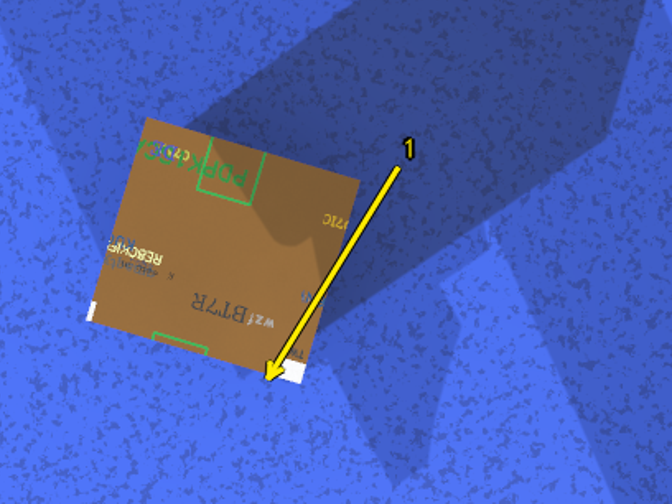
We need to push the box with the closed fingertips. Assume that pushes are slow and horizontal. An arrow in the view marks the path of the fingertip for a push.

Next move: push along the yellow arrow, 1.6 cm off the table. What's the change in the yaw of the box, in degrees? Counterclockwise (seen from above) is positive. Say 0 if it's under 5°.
-13
